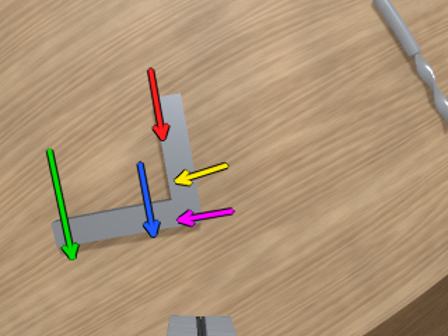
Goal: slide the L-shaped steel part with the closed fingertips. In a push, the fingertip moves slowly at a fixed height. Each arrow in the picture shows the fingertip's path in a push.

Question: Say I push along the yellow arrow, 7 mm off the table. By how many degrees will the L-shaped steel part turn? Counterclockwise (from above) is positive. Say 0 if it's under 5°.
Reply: 0
